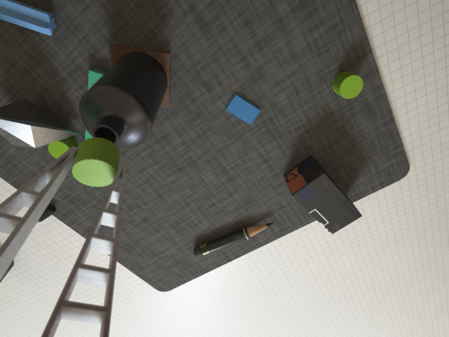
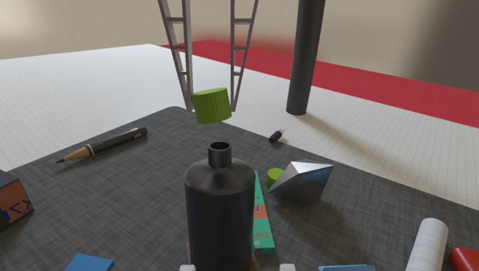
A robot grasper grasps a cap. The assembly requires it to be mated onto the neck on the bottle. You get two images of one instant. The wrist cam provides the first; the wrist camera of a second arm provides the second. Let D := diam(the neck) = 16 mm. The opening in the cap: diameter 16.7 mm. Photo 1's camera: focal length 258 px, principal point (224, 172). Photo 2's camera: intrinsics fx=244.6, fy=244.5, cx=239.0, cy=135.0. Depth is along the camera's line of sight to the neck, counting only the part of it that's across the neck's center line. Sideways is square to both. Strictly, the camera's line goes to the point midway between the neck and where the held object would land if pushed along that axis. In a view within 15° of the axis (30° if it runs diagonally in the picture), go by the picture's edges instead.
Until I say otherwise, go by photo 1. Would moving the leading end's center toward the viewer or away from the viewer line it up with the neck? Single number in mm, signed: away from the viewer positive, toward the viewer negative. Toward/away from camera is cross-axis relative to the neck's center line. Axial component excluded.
3
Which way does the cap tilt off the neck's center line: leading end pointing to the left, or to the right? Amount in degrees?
Left, 12 deg
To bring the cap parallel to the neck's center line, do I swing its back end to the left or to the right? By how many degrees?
Left, 12 deg
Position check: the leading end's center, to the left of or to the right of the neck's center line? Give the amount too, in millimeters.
Right, 2 mm
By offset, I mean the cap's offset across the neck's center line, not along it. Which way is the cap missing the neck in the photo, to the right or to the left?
It's missing it to the right.
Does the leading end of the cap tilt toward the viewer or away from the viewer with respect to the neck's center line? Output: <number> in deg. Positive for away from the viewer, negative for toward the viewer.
-1
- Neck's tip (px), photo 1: (105, 136)
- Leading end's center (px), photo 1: (99, 151)
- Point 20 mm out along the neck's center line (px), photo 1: (94, 154)
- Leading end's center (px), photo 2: (214, 118)
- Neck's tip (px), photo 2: (219, 145)
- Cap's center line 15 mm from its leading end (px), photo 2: (209, 94)
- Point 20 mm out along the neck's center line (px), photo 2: (219, 116)
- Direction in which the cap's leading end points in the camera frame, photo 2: [0.17, 0.94, 0.30]
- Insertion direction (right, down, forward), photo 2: [-0.02, 0.93, 0.37]
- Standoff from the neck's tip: 19 mm
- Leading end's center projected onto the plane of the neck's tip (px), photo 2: (215, 147)
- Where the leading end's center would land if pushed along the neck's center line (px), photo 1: (110, 134)
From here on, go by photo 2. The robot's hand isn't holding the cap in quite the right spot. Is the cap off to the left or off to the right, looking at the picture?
It's off to the left.
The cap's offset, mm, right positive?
-3 mm
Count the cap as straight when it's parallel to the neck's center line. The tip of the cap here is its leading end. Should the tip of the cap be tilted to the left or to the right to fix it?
The tip should be tilted to the left.
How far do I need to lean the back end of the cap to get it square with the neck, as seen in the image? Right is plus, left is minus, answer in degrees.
10°
